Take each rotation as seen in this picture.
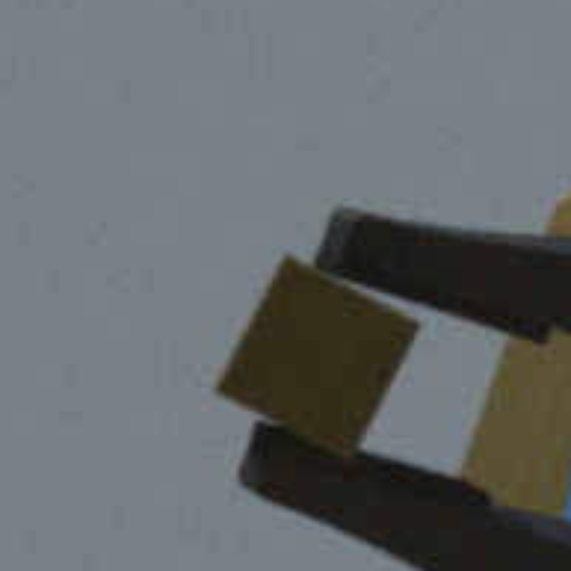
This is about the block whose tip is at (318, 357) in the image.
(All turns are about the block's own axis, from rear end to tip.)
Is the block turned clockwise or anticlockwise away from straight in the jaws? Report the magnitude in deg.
clockwise, 8 deg

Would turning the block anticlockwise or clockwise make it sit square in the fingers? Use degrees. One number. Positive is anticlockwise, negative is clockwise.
8
